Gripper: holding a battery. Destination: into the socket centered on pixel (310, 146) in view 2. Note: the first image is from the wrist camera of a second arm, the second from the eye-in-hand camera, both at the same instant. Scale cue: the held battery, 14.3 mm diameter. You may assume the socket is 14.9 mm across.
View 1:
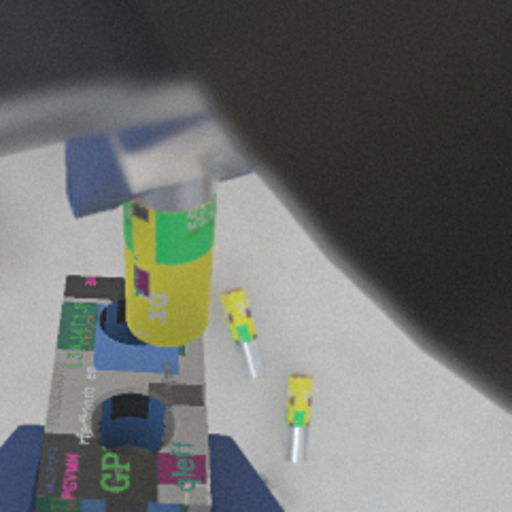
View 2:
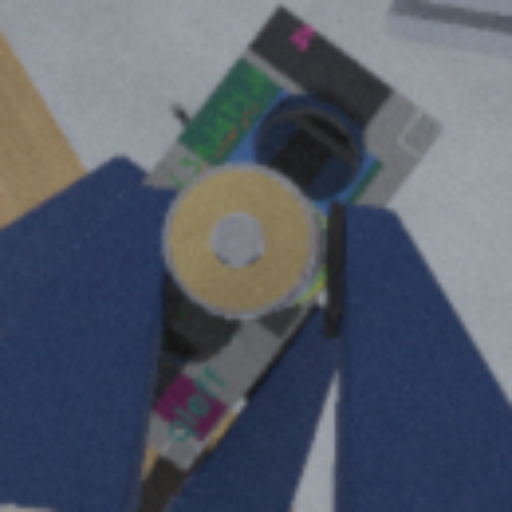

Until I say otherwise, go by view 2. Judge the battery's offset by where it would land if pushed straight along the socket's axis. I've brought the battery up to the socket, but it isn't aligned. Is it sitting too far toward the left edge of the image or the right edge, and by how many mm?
The left edge, 4.7 mm

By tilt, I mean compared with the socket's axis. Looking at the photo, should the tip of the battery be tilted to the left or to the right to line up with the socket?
To the left.

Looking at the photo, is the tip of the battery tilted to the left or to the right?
To the right.

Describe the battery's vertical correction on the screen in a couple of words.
Move it up
